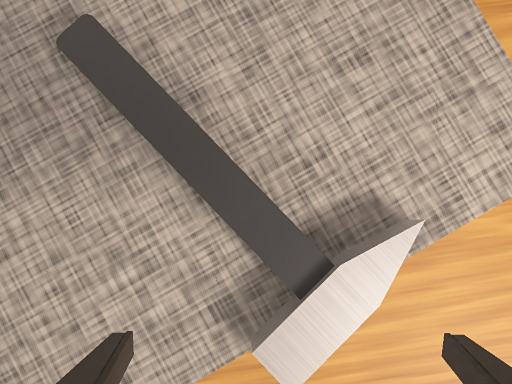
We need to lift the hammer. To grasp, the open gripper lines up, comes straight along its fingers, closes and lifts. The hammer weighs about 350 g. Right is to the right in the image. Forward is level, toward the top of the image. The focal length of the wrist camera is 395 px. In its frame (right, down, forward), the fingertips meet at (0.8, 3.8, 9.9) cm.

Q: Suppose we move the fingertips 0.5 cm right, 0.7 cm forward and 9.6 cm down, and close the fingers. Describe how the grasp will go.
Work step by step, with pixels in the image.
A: Open fingertips: (202, 267) and (357, 268)
Their height above the table: -0.5 cm
Way in: a finger hits the hammer at (377, 302).
Answer: A finger hits the hammer on the way in.
